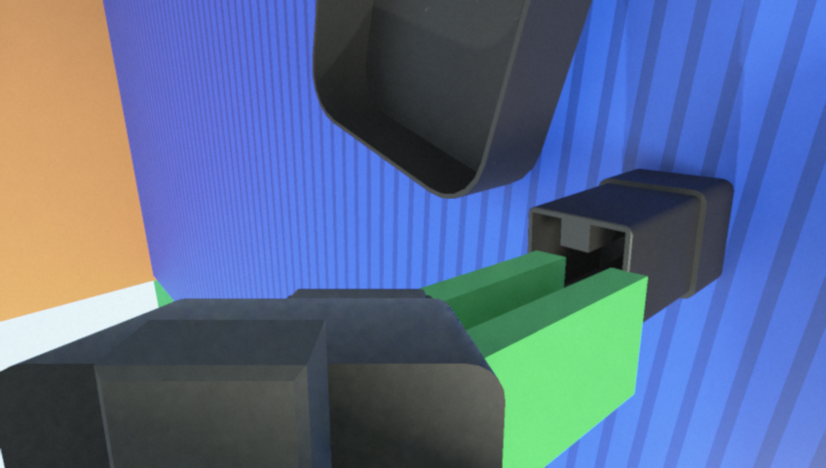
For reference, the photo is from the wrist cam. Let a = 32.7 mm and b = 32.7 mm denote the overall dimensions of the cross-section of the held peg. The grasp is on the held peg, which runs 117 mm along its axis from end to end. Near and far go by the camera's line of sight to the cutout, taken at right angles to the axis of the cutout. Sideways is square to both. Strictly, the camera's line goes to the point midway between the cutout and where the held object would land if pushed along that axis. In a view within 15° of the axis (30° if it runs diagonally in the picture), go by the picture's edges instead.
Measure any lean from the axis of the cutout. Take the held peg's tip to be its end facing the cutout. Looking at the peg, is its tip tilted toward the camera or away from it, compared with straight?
away

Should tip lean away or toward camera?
toward

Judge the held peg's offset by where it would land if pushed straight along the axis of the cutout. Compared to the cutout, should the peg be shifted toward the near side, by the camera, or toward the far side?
Toward the far side, 16.4 mm.

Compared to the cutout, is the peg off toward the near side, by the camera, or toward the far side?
Toward the near side, 16.4 mm.

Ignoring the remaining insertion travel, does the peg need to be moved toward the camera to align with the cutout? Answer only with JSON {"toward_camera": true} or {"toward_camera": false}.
{"toward_camera": false}

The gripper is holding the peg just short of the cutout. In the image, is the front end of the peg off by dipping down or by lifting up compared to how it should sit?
down

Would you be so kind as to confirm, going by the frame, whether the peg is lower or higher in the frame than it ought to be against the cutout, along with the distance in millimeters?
Lower, 14.0 mm

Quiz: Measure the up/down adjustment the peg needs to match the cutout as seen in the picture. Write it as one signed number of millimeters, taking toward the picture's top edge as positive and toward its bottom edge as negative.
+14.0 mm
